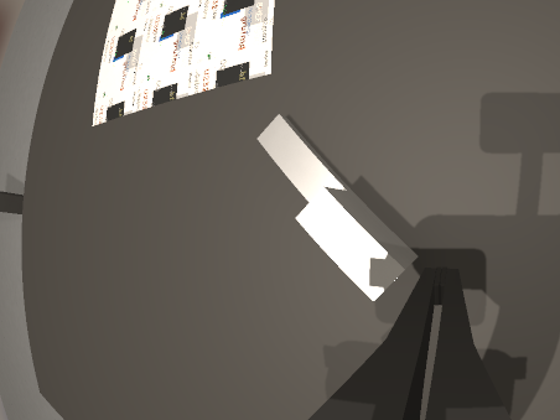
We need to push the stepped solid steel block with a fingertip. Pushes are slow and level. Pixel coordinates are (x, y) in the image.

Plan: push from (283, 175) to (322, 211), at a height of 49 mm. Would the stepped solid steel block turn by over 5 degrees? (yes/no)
no
